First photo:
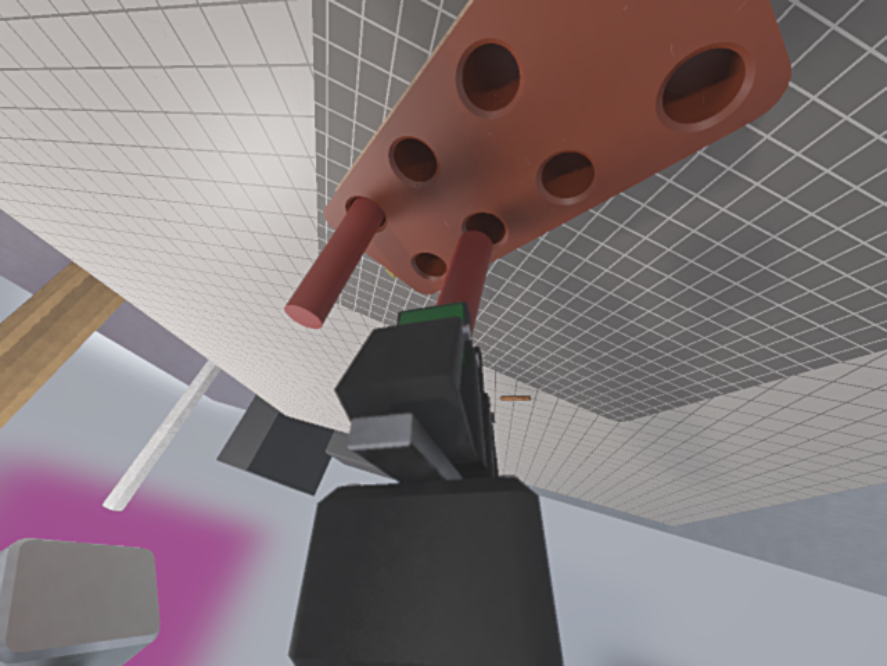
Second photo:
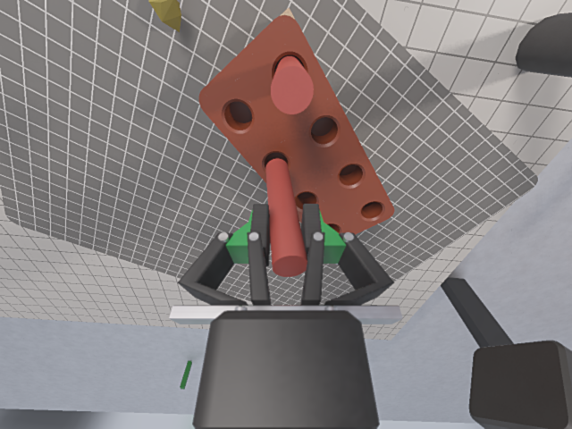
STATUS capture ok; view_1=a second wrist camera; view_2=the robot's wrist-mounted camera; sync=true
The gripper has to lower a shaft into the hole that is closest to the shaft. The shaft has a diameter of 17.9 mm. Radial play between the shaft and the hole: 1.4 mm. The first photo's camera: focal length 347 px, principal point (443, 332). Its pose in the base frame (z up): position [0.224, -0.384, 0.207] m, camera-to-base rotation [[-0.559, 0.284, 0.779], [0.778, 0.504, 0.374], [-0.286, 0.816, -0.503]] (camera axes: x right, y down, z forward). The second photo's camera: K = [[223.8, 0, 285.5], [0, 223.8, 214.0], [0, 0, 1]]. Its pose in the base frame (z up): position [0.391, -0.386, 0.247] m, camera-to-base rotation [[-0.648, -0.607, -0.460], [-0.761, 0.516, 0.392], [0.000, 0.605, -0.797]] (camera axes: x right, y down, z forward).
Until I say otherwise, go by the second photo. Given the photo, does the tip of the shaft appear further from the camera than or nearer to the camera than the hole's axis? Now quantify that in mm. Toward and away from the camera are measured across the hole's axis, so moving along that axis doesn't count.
2.2 mm nearer

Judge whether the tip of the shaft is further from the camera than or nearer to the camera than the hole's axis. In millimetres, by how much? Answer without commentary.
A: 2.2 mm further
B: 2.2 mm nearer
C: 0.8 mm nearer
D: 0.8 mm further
B

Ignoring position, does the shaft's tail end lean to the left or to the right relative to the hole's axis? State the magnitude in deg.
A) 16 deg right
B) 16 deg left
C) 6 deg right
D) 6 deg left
C

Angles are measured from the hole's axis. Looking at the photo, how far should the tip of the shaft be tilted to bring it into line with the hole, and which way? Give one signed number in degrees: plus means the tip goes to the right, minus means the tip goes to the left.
6°

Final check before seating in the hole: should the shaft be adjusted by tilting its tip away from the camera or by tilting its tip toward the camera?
It should be adjusted by tilting its tip 4° away from the camera.

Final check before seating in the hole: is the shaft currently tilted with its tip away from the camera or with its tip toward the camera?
It is tilted with its tip 4° toward the camera.
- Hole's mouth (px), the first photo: (484, 231)
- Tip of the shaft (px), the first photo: (474, 246)
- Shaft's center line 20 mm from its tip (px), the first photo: (466, 273)
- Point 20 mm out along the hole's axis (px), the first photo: (475, 259)
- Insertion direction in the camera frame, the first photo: [0.29, -0.82, 0.50]
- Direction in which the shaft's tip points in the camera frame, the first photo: [0.23, -0.76, 0.61]
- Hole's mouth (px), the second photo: (276, 164)
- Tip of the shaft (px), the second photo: (277, 168)
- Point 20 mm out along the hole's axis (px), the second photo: (275, 175)
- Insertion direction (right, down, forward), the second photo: [0.00, -0.60, 0.80]
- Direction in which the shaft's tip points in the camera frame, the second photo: [-0.10, -0.66, 0.74]
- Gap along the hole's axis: 12.0 mm
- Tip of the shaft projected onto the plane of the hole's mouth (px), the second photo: (277, 162)
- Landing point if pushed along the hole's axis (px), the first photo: (480, 230)

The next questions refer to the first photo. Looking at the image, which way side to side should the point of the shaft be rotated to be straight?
Right
